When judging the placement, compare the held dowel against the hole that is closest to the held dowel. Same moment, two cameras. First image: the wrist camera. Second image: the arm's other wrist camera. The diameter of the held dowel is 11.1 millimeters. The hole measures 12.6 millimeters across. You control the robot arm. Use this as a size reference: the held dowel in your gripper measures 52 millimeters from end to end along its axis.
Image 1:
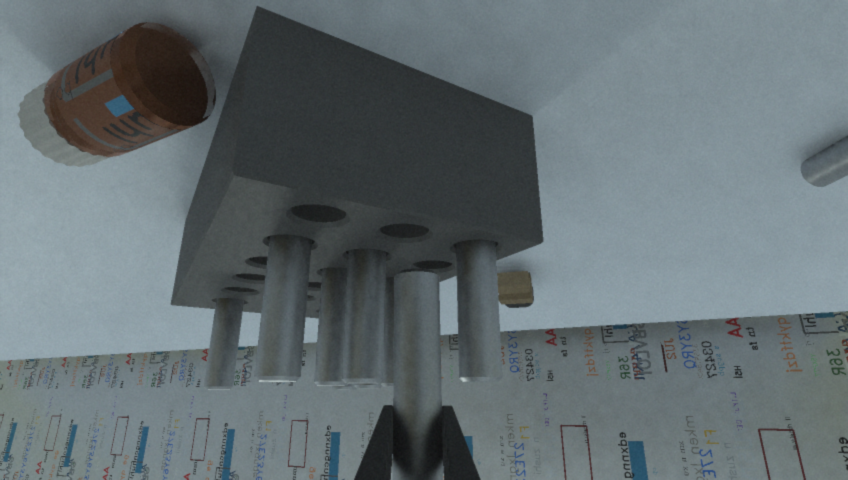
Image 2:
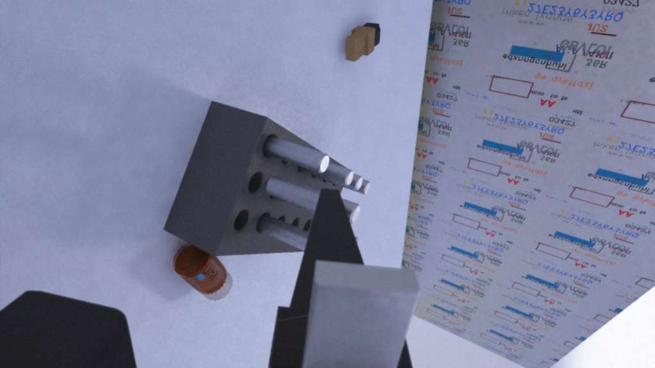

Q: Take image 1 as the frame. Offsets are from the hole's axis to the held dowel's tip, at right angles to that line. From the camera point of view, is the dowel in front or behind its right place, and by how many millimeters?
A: In front, 1.2 mm

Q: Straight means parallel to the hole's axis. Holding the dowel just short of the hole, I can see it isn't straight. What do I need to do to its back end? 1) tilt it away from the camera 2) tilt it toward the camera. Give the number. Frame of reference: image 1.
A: 2

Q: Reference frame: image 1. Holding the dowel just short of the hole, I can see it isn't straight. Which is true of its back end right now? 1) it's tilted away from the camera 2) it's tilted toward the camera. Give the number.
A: 1

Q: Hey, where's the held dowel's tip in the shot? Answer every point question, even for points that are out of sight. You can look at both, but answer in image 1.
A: (416, 273)

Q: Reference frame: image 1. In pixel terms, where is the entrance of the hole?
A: (404, 233)

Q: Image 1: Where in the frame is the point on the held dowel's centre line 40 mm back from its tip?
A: (417, 449)

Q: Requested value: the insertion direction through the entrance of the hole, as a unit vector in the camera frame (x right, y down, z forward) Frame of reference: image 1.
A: [0.00, -0.95, 0.33]

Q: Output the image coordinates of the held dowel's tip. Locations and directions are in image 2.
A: (270, 184)

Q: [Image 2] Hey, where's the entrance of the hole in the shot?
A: (256, 183)

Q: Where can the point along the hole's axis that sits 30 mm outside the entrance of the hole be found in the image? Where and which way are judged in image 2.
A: (300, 200)

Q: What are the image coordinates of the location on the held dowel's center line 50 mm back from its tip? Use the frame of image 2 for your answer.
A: (352, 213)

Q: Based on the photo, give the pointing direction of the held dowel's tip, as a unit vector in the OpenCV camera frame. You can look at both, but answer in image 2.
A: [-0.88, -0.29, 0.37]

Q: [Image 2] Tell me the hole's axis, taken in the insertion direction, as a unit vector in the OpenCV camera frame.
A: [-0.87, -0.31, 0.39]

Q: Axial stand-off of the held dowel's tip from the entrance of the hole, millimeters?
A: 10.6 mm

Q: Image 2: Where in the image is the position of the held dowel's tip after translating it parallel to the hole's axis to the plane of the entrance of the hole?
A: (255, 178)

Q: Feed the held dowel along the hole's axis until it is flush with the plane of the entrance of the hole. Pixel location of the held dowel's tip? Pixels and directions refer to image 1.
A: (416, 232)
